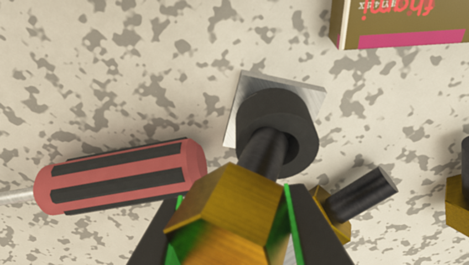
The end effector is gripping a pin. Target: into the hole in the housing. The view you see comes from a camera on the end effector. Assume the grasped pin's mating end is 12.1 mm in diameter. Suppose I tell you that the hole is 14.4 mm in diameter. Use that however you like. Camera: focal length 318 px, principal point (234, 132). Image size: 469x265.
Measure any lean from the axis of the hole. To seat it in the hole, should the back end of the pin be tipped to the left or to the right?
right

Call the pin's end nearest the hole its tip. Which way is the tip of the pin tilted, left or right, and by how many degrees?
Right, 19 degrees

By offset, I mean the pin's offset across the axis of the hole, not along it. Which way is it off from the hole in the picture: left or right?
Left

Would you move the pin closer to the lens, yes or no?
No

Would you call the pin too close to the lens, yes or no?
Yes

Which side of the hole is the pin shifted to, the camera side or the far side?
The camera side, 4.8 mm.
